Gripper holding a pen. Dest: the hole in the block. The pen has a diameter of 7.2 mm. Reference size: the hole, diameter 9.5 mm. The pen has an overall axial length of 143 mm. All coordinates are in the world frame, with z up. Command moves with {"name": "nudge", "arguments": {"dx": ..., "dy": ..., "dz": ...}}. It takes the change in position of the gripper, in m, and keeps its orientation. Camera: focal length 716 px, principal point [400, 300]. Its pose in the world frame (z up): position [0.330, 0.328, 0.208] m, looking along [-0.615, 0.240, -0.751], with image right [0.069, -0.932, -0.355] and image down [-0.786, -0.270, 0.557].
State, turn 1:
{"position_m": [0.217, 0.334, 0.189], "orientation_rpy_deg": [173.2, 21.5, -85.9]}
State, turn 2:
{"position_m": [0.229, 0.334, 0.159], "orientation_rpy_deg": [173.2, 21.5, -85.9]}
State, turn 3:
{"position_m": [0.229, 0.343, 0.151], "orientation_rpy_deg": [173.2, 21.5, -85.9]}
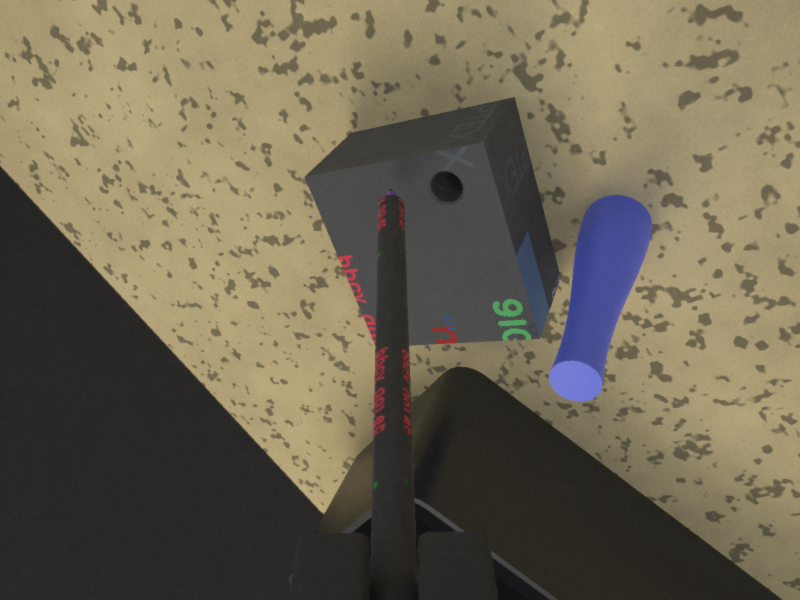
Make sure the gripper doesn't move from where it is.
{"name": "nudge", "arguments": {"dx": 0.000, "dy": 0.000, "dz": 0.000}}
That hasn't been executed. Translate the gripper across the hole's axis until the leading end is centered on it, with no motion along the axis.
{"name": "nudge", "arguments": {"dx": 0.004, "dy": -0.015, "dz": 0.000}}
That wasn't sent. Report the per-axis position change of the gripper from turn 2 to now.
[0.000, 0.009, -0.008]
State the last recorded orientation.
[173.2, 21.5, -85.9]
